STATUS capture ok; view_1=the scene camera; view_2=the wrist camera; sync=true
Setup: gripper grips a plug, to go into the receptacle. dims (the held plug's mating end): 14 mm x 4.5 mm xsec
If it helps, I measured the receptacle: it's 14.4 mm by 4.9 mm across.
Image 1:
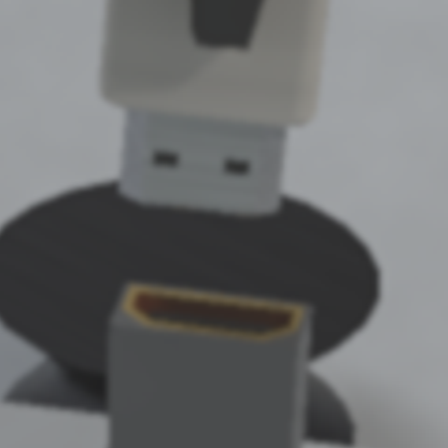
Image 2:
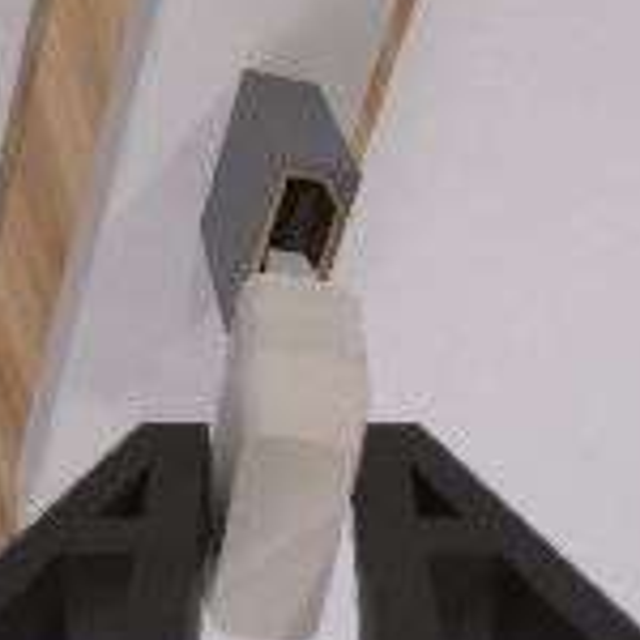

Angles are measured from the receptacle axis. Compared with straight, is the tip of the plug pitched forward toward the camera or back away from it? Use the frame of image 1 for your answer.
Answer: The tip is pitched forward toward the camera.
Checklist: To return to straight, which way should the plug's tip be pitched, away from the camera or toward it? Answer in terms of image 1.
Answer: The tip should be pitched 10° away from the camera.
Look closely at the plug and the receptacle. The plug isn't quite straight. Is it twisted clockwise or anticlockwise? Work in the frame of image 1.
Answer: anticlockwise
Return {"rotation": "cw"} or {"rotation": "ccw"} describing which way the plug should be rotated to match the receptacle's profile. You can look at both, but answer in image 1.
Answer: {"rotation": "cw"}
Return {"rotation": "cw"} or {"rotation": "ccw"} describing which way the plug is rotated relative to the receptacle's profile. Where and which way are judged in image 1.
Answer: {"rotation": "ccw"}
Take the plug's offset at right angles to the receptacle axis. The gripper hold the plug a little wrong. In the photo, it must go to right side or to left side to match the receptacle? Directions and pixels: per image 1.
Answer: Right side
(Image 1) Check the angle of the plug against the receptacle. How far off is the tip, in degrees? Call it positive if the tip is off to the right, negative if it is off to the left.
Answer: -3°
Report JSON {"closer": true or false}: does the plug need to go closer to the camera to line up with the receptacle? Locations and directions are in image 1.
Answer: {"closer": true}
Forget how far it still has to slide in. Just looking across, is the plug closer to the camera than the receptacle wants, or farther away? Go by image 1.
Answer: farther away
